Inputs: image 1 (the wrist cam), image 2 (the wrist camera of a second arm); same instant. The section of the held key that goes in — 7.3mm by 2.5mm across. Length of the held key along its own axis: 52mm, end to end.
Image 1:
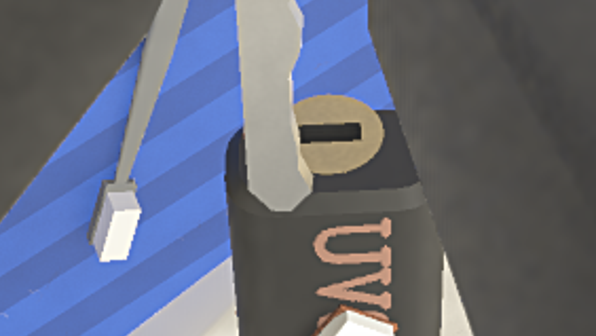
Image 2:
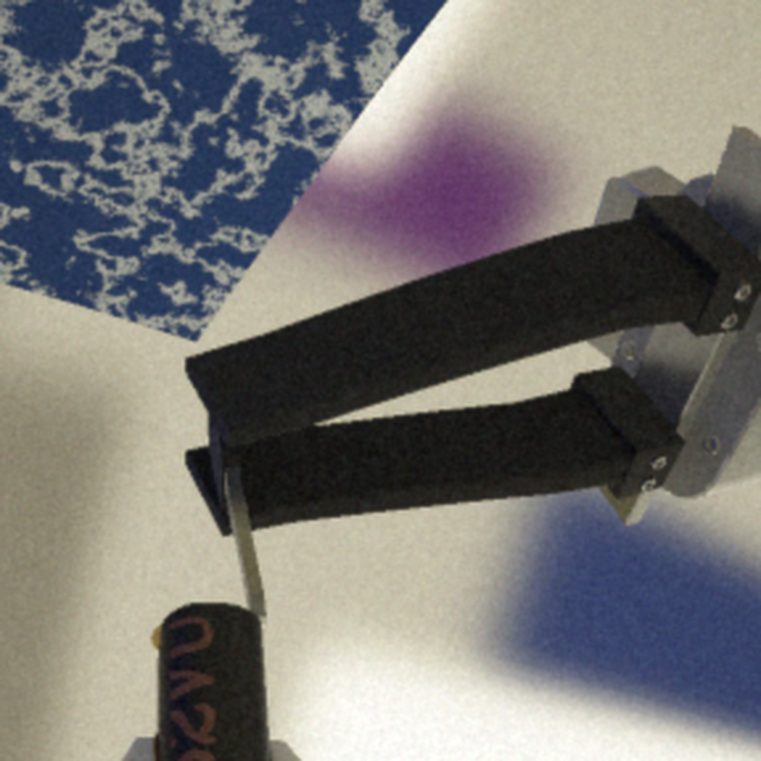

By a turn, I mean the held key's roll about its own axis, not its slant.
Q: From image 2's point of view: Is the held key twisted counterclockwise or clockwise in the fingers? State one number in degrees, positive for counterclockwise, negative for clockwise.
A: 2.8
